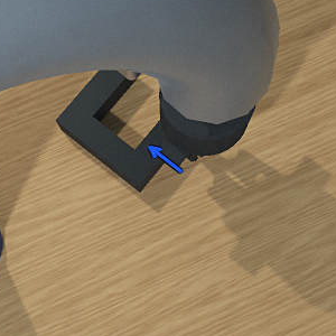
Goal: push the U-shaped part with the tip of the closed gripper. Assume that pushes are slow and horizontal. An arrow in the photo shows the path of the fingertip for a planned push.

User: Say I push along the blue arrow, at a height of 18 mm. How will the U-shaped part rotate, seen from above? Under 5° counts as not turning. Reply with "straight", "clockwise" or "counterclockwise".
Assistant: straight
